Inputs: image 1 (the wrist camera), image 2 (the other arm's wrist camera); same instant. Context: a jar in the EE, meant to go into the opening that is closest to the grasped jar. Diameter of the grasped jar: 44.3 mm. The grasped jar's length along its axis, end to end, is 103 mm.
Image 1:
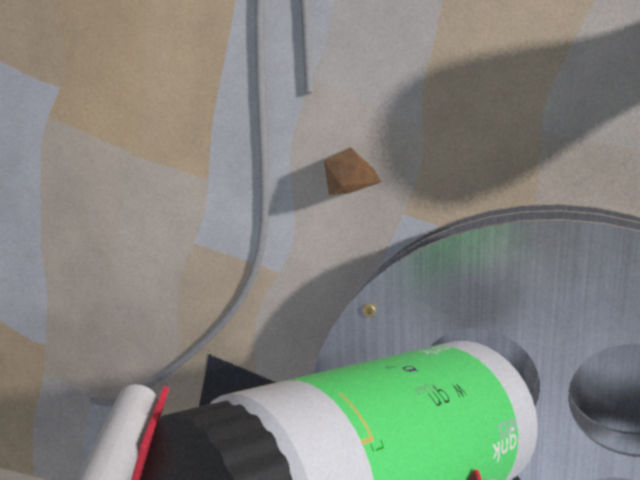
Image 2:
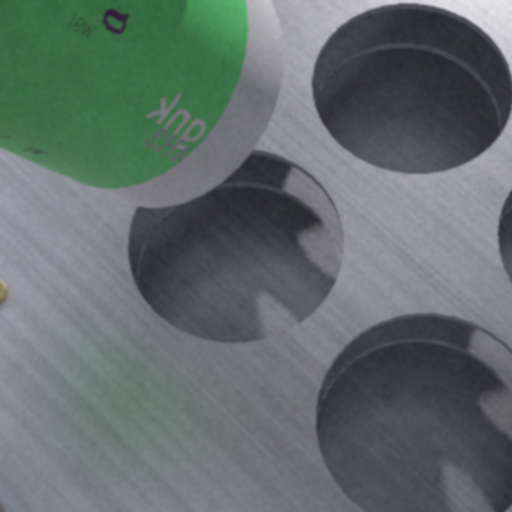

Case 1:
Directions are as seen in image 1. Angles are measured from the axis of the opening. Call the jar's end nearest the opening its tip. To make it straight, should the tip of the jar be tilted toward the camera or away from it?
The tip should be tilted 10° toward the camera.
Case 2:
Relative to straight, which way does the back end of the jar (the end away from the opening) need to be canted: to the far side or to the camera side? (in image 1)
Far side
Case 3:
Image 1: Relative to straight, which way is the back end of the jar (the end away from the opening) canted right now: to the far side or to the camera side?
Camera side
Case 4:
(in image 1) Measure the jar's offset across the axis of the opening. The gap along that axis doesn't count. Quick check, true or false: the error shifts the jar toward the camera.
True
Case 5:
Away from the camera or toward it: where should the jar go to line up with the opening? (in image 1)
Away from it
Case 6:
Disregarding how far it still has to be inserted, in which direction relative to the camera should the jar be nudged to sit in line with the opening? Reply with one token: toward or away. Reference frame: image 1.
away
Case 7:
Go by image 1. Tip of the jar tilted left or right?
Right
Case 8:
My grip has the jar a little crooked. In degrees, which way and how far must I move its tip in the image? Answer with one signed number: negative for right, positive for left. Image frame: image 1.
28°
